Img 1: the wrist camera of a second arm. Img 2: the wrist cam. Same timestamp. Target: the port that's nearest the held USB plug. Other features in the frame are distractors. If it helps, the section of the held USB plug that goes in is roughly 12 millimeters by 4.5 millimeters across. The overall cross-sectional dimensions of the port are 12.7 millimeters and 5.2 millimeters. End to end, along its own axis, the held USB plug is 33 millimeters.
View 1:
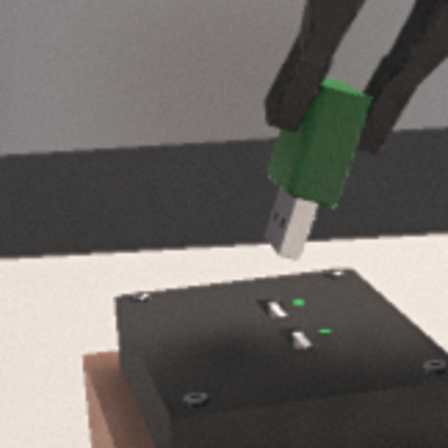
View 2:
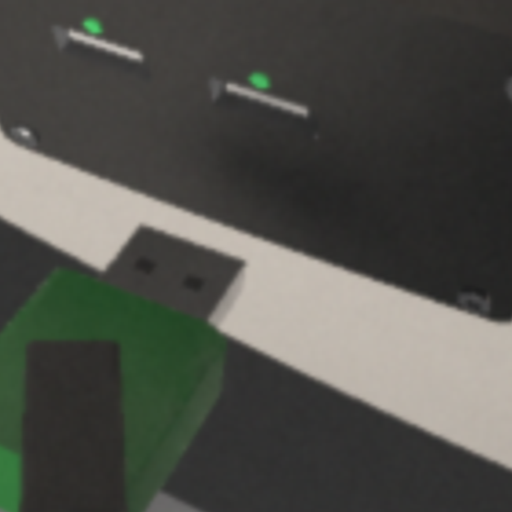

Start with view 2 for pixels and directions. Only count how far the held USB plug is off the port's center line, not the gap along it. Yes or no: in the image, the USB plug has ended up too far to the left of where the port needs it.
No
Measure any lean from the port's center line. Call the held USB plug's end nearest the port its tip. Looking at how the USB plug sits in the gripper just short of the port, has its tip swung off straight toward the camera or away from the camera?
Its tip has swung 20° away from the camera.
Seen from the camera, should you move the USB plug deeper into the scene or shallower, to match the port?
Shallower
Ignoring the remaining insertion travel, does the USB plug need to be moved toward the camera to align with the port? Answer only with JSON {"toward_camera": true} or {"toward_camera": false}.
{"toward_camera": true}
